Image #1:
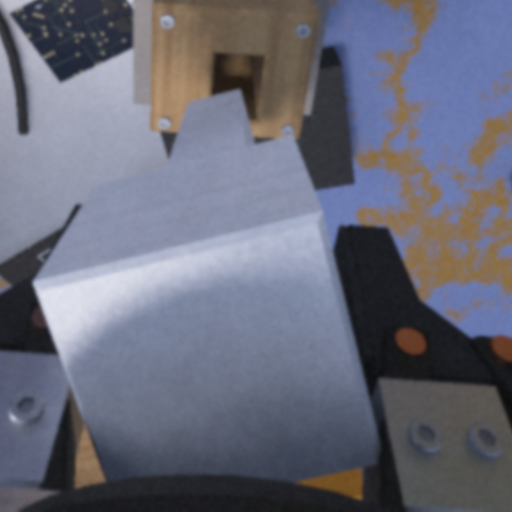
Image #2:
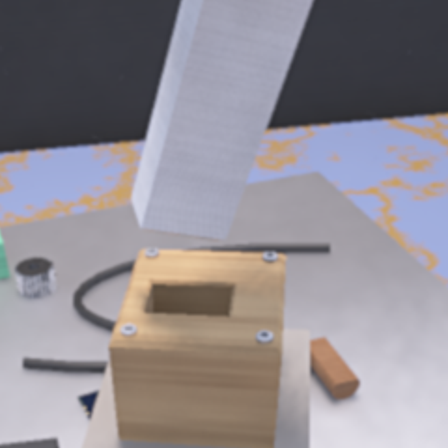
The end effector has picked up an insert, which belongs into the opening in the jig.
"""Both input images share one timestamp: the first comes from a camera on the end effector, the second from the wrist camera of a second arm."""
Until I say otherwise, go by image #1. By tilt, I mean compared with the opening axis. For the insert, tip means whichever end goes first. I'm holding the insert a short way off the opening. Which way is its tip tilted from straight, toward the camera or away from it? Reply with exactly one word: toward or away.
away
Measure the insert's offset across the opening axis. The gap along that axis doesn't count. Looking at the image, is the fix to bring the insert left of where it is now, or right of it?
The fix is to bring it right.
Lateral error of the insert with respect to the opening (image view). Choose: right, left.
Left
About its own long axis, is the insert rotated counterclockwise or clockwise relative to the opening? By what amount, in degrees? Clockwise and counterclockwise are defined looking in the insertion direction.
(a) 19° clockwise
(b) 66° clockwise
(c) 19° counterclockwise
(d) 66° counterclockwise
c
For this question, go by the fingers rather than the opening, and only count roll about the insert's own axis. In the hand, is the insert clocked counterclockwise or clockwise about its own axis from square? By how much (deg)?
19° counterclockwise
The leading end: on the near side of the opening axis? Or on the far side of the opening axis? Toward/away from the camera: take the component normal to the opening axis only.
Far side
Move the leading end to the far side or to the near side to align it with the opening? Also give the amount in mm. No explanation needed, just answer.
3.4 mm to the near side
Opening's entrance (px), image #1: (236, 89)
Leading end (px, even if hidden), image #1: (224, 133)
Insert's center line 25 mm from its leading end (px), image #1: (223, 156)
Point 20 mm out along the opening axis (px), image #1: (238, 117)
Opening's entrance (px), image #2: (188, 297)
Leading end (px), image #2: (176, 222)
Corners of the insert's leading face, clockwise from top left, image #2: (134, 204), (208, 216), (219, 241), (142, 230)
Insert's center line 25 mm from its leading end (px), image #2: (201, 143)
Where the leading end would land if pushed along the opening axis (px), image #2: (178, 289)
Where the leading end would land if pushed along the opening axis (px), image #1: (224, 97)
